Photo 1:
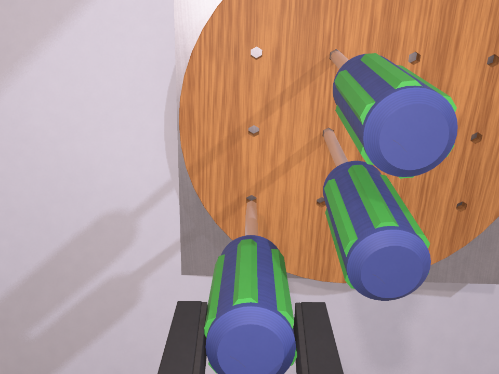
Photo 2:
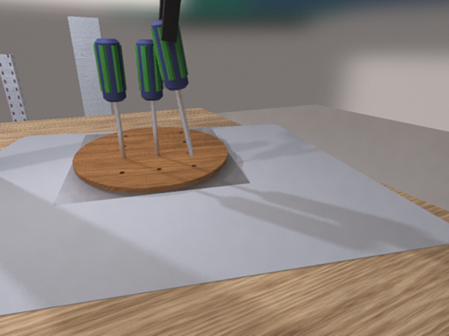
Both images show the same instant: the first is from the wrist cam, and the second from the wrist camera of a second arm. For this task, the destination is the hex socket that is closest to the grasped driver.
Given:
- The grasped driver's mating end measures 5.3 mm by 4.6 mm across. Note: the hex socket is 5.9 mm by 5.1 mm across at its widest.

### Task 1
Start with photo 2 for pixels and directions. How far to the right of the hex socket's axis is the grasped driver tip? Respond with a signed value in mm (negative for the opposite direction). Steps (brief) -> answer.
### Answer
Tip at (191, 155), hex socket at (194, 165)
Gap along the axis ≈ 12.1 mm
Pushed straight in, it lands at (191, 166)
Its miss has a component of 2.7 px to the left
Scale that way ≈ 0.95 px/mm
Offset = 2.7 / 0.95 = 2.8 mm
So: -2.8
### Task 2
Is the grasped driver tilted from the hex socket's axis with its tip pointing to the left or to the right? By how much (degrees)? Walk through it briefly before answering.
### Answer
Tip at (191, 155)
50 mm back along its center line: (181, 109)
If it were straight, that would be at (190, 108)
The difference has a component of 8.3 px to the left
At about 1.06 px/mm, that's 8.3 / 1.06 = 7.8 mm
Its rear end leans asin(7.8 / 50) = 9° that way, so its tip points to the right
So: 9 degrees right
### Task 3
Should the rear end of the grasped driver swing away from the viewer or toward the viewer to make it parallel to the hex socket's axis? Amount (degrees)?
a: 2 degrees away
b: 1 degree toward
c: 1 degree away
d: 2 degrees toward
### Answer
a
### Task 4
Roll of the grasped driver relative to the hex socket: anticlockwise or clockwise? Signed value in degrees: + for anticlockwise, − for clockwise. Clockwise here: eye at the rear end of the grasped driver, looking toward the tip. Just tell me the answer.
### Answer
1
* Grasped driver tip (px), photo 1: (251, 205)
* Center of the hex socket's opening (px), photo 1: (251, 200)
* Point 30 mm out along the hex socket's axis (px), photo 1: (251, 228)
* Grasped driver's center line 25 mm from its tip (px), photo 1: (251, 221)
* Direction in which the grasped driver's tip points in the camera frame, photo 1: [0.01, -0.24, 0.97]
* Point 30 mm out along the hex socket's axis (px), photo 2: (193, 139)
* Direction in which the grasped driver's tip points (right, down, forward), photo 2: [0.13, 0.87, 0.48]
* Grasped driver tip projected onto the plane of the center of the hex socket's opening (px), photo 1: (251, 195)
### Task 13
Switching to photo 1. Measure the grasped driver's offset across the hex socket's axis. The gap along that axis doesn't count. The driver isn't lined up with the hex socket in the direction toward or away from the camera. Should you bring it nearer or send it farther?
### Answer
Farther
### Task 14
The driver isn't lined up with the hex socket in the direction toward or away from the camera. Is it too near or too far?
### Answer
Too near
